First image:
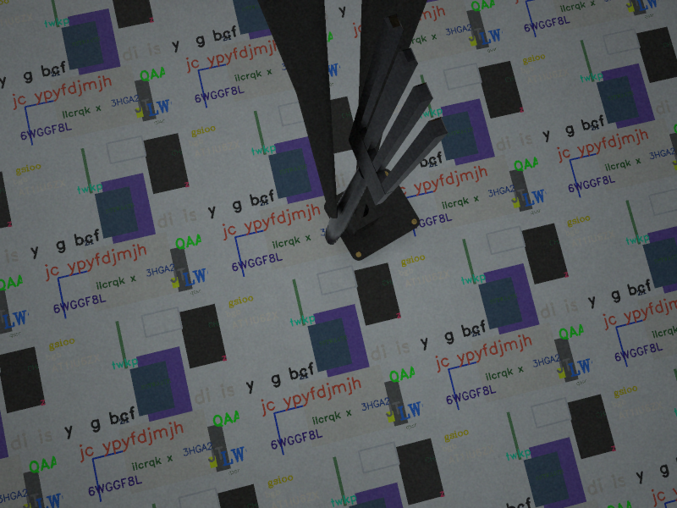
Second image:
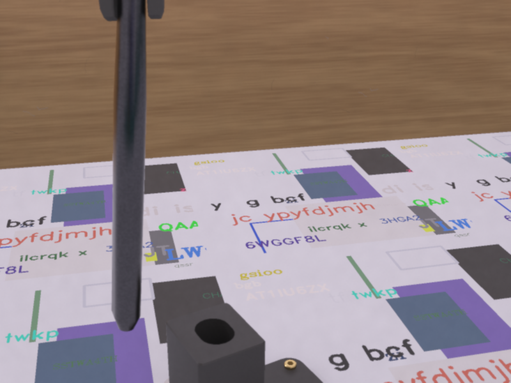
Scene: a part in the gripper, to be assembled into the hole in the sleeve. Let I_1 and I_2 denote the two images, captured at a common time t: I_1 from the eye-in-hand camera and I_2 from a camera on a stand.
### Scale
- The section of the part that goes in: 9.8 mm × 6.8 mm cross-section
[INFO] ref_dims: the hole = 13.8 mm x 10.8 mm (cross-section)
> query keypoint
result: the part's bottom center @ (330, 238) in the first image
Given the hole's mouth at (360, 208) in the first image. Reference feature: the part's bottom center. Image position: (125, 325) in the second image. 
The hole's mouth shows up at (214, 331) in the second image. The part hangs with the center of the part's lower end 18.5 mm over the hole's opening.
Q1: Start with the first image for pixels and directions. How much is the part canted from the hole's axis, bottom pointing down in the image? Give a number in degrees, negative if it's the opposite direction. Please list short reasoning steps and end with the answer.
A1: Bottom at (330, 238)
50 mm back along its center line: (337, 223)
If it were straight, that would be at (329, 227)
The difference has a component of 4.0 px up in the image
At about 2.04 px/mm, that's 4.0 / 2.04 = 2.0 mm
Its top leans asin(2.0 / 50) = 2° that way, so its bottom points down in the image
Answer: 2
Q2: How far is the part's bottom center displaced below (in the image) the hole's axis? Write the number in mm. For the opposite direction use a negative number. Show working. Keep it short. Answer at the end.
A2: Bottom at (330, 238), hole at (360, 208)
Gap along the axis ≈ 18.5 mm
Pushed straight in, it lands at (330, 240)
Its miss has a component of 32.9 px down in the image
Scale that way ≈ 1.4 px/mm
Offset = 32.9 / 1.4 = 23.5 mm
Answer: 23.5
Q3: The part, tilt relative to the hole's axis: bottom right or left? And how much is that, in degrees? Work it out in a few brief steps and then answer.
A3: Bottom at (330, 238)
50 mm back along its center line: (337, 223)
If it were straight, that would be at (329, 227)
The difference has a component of 8.1 px right
At about 2.05 px/mm, that's 8.1 / 2.05 = 4.0 mm
Its top leans asin(4.0 / 50) = 5° that way, so its bottom points left
Answer: 5° left
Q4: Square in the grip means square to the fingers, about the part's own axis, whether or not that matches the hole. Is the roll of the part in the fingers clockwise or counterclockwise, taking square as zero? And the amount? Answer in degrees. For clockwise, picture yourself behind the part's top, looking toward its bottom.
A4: 21° counterclockwise
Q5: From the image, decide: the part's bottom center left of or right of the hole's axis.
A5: Left
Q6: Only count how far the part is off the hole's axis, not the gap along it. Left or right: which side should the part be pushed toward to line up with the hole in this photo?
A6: right
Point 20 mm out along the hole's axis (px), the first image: (363, 201)
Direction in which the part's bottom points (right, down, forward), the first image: [-0.10, 0.09, 0.99]
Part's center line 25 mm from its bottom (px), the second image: (127, 238)
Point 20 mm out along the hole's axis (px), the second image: (213, 274)
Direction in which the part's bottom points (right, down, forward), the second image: [-0.09, 0.93, 0.37]
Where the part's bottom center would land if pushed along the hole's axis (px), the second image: (130, 382)
